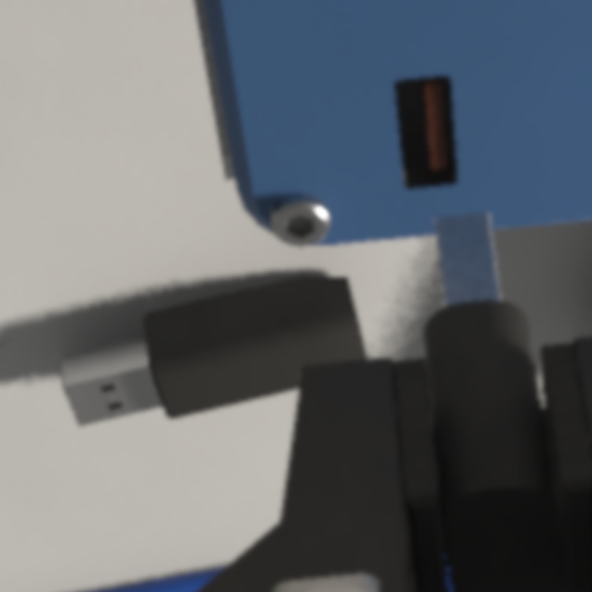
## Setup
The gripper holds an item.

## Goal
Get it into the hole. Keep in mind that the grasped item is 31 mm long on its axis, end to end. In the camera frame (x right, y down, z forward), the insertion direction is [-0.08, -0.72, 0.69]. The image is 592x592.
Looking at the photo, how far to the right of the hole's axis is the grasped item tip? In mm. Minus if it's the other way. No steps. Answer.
+1.9

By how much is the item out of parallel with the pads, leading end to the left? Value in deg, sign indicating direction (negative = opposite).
0.0

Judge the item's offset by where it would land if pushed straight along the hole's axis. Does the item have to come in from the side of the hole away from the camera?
No
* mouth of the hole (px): [427, 133]
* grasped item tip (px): [465, 267]
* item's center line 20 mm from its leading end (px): [488, 444]
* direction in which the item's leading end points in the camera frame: [-0.08, -0.72, 0.69]

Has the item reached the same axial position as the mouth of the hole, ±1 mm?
no
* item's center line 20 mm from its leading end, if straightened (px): [488, 444]
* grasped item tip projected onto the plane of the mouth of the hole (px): [446, 120]
